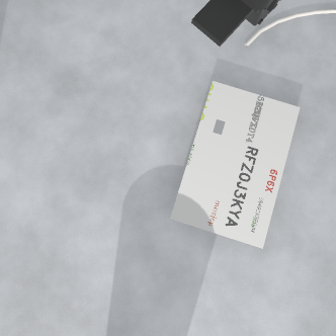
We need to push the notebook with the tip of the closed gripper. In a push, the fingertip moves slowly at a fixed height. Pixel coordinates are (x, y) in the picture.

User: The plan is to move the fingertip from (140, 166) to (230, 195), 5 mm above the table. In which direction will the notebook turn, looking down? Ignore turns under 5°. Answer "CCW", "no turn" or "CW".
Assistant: CCW
